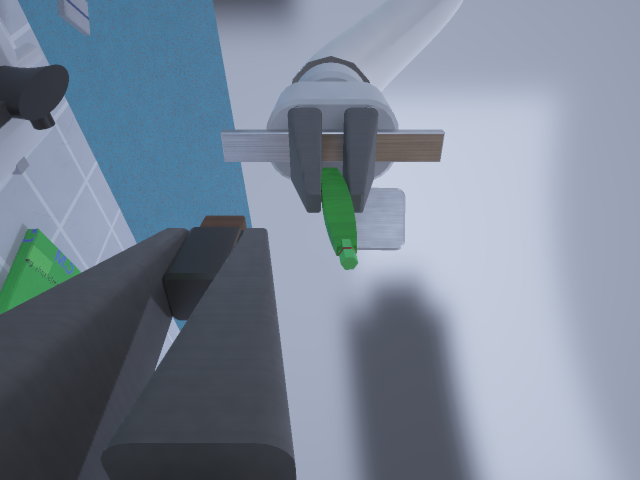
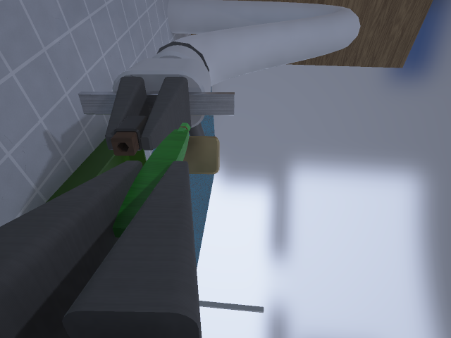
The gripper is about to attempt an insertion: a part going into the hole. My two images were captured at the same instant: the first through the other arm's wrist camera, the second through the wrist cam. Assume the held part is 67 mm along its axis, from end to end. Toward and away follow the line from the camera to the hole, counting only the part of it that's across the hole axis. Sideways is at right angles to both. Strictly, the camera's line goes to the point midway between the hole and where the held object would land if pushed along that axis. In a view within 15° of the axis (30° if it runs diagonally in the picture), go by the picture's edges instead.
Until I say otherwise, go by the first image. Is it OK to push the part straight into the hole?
Not yet. Tilt the part's back end 4° right, pivoting on its leading end. Shift the part 33 mm left and 6 mm toward the camera. Then push it straight in.
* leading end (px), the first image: [349, 263]
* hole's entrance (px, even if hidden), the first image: [227, 231]
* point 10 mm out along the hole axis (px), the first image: [234, 213]
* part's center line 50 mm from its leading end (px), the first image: [333, 187]
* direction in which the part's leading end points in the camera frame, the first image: [0.08, 0.53, -0.85]
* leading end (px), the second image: [185, 127]
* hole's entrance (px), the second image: [122, 147]
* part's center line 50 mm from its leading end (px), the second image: [147, 193]
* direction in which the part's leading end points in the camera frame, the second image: [0.09, -0.52, 0.85]
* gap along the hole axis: 2 mm
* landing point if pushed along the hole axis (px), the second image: [186, 125]
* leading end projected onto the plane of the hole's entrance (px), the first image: [350, 268]
